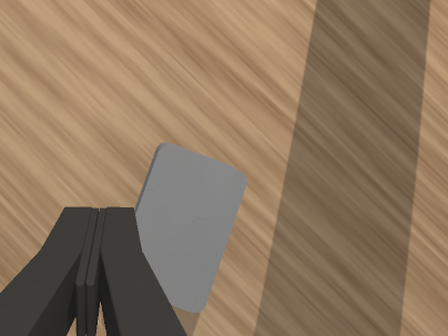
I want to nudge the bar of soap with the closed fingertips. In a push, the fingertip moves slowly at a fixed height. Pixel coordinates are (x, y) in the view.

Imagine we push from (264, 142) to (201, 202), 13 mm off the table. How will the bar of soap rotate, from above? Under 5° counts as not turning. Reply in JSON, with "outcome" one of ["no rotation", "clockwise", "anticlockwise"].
{"outcome": "no rotation"}
